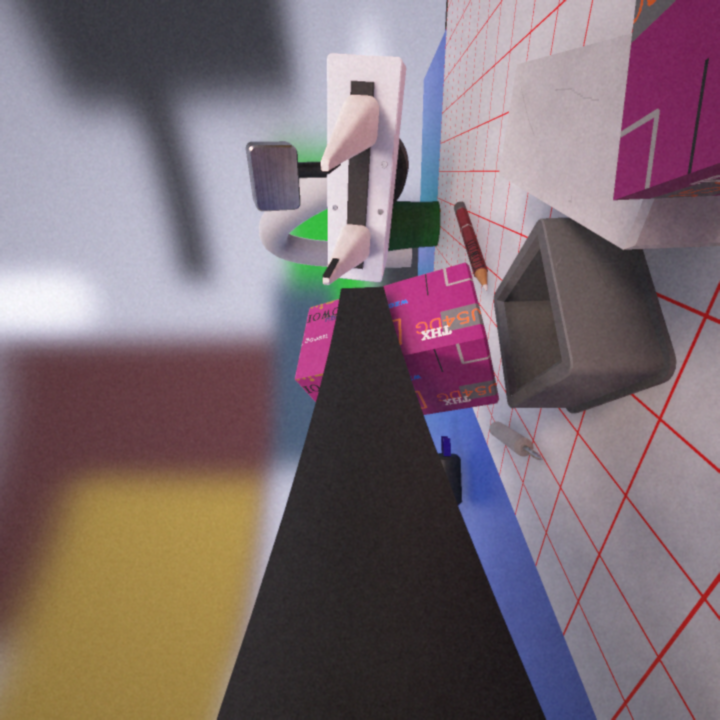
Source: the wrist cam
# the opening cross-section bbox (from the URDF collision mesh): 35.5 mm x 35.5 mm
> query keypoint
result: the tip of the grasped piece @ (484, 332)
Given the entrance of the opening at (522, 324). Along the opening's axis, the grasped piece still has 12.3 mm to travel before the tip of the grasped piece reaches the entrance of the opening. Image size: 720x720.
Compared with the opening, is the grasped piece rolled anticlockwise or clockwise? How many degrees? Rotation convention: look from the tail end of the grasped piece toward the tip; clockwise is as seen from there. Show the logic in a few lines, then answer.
Across its tip, its midline runs from (476, 300) to (493, 371)
Matched to the opening, that would run from (474, 290) to (495, 379)
So it's rolled about 21° anticlockwise
So: anticlockwise, 21 degrees

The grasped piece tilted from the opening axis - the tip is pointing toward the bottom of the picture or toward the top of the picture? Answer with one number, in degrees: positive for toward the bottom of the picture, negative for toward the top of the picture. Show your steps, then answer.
Tip at (484, 332)
50 mm back along its center line: (346, 363)
If it were straight, that would be at (334, 336)
The difference has a component of 29.5 px toward the bottom of the picture
At about 2.79 px/mm, that's 29.5 / 2.79 = 10.6 mm
Its tail end leans asin(10.6 / 50) = 12° that way, so its tip points toward the top of the picture
So: -12

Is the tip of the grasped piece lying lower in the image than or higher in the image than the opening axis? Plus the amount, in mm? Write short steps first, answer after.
Tip at (484, 332), opening at (522, 324)
Gap along the axis ≈ 12.3 mm
Pushed straight in, it lands at (522, 331)
Its miss has a component of 7.8 px toward the bottom of the picture
Scale that way ≈ 3.05 px/mm
Offset = 7.8 / 3.05 = 2.6 mm
So: lower, 2.6 mm

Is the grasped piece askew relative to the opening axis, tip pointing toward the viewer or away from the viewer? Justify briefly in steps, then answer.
If it were straight, the grasped piece would be seen about 74° from end-on
It's seen about 89° from end-on
Its tail end leans 89 - 74 = 15° away from the viewer, so its tip points toward the viewer
So: toward
